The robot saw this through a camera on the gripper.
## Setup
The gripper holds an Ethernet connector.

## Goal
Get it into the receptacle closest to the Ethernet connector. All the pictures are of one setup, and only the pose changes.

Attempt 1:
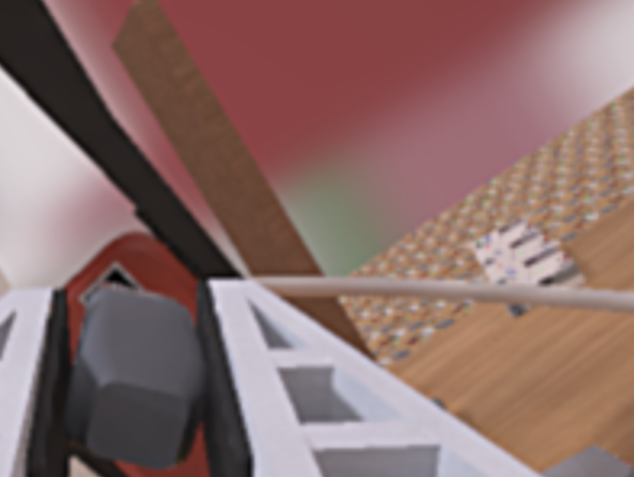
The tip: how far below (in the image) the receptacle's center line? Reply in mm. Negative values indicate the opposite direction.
-1.3
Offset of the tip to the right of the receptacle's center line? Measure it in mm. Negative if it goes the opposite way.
1.4
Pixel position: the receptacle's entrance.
[126, 309]

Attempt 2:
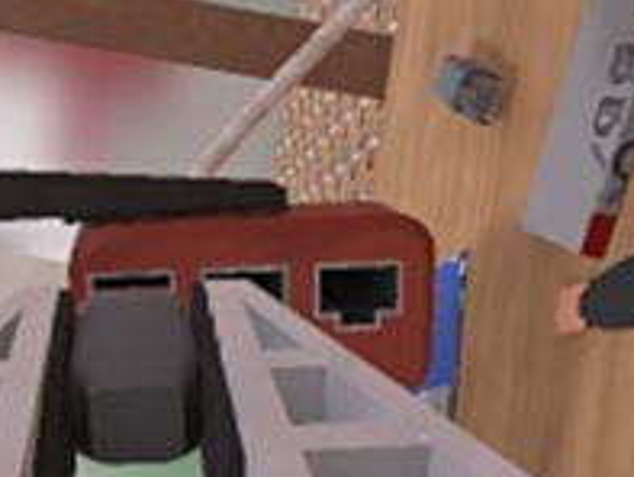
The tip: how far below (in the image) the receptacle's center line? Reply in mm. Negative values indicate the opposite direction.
0.0
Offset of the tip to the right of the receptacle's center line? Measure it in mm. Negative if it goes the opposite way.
0.0
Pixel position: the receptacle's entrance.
[131, 298]

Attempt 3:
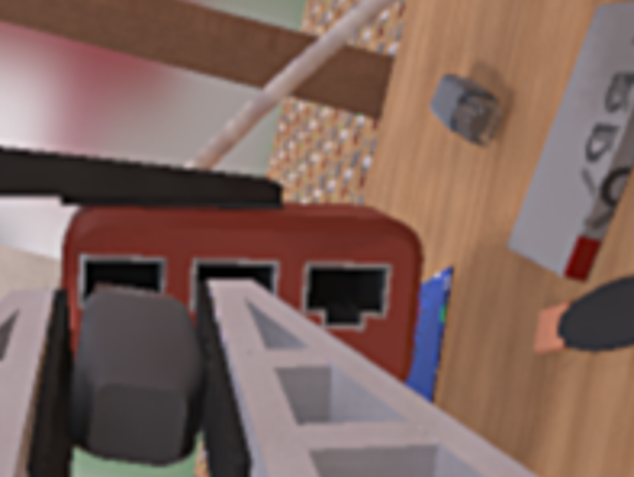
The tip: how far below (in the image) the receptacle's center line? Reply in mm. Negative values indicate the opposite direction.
2.2
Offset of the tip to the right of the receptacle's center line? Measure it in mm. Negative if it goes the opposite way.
1.4
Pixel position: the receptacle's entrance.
[122, 282]

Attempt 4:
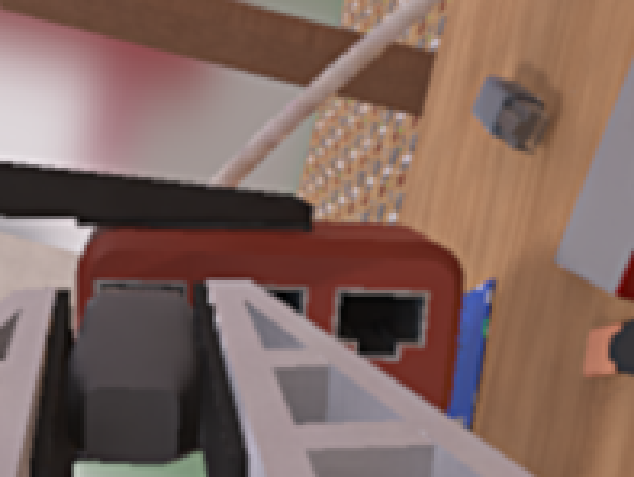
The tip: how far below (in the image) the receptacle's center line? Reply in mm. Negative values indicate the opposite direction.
0.0
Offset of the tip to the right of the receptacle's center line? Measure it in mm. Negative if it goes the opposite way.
0.0
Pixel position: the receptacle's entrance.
[140, 309]

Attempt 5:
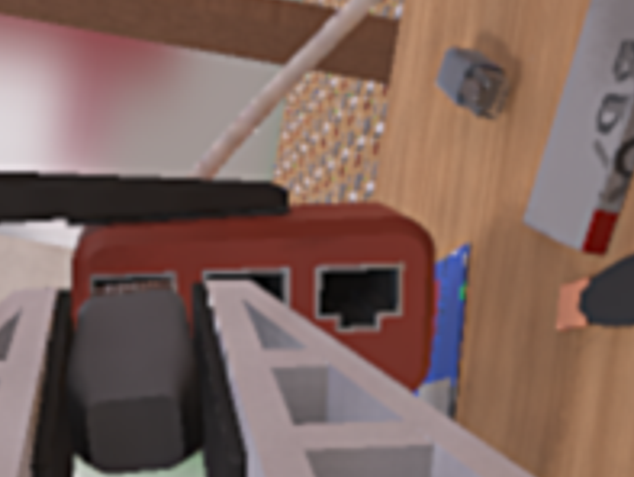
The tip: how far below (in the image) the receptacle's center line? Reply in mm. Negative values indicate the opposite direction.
-1.7
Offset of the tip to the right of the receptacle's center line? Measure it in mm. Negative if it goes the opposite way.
0.1
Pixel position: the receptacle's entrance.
[133, 300]

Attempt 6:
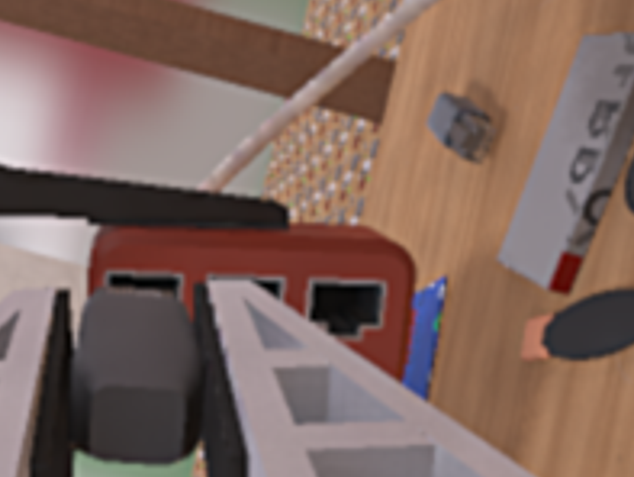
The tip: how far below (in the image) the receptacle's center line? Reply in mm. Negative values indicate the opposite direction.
-3.3
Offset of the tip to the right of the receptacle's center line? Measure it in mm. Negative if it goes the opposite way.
-2.2
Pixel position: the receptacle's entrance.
[143, 295]

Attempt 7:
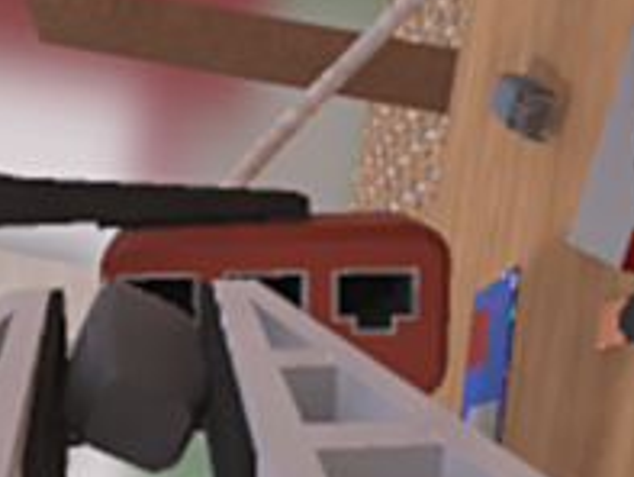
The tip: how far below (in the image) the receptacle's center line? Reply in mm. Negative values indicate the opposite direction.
-2.1
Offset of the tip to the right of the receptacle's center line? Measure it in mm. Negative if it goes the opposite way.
-3.0
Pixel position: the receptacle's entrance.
[158, 299]

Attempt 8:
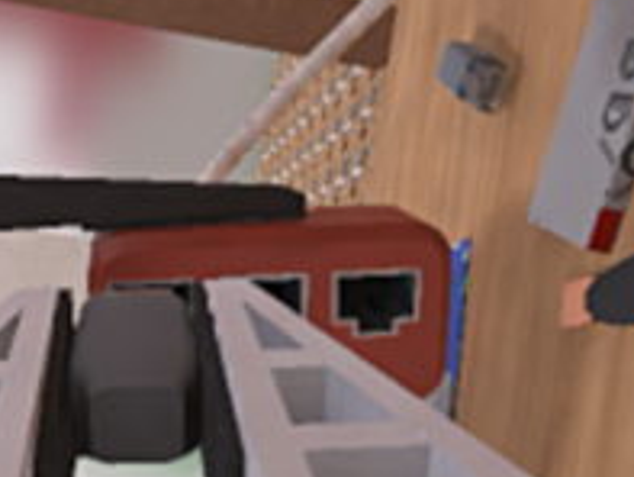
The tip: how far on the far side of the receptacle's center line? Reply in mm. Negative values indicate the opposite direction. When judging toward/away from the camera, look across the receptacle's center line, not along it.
-2.0
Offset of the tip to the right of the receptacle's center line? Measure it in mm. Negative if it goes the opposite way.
-2.9
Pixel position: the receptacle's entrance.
[151, 306]
